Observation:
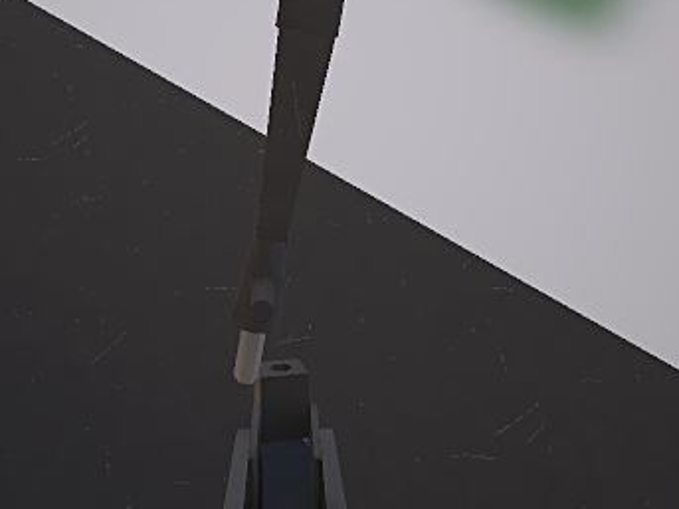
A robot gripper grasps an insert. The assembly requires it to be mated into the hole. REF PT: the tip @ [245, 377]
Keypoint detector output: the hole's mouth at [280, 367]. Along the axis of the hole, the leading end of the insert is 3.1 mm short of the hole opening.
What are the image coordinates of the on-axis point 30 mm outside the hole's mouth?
[276, 197]
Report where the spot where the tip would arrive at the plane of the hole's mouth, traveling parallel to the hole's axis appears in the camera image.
[245, 398]
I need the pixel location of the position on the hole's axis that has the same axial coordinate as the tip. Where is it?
[279, 349]
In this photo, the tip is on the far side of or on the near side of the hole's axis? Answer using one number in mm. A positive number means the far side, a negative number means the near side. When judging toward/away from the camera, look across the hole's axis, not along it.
-14
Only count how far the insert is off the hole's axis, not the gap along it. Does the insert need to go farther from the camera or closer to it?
Farther from the camera, by 14 mm.
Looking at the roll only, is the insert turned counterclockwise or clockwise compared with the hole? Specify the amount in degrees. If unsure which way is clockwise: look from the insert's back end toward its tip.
Hard to tell from this view: somewhere between 23.0 degrees clockwise and 15.0 degrees counterclockwise. I'd look again from closer, or from another side.
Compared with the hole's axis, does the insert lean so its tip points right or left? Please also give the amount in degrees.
Left, 10.7 degrees
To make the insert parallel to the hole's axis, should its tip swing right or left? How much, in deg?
Right, 10.7 degrees
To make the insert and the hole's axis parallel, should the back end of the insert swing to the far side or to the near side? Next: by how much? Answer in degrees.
Far side, 13.3 degrees
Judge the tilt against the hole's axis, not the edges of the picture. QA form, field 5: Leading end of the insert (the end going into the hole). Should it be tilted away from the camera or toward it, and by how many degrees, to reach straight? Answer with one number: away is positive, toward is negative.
-13.3°
